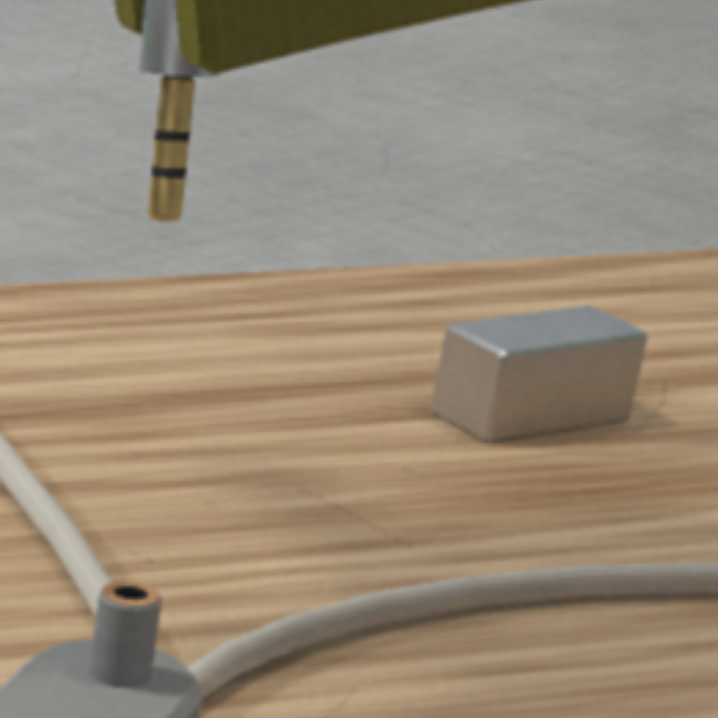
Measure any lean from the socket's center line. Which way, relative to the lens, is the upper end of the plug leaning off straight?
Away from the lens

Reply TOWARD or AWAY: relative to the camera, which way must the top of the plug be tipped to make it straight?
TOWARD

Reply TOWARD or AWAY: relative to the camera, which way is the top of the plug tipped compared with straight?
AWAY

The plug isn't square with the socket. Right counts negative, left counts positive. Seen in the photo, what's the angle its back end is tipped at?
2°

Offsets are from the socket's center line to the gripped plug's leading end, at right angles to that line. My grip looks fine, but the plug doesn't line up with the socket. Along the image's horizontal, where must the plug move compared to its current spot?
To the right of it.

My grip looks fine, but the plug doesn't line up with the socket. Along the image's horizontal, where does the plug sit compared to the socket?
To the left of it.

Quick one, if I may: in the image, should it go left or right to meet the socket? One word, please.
right
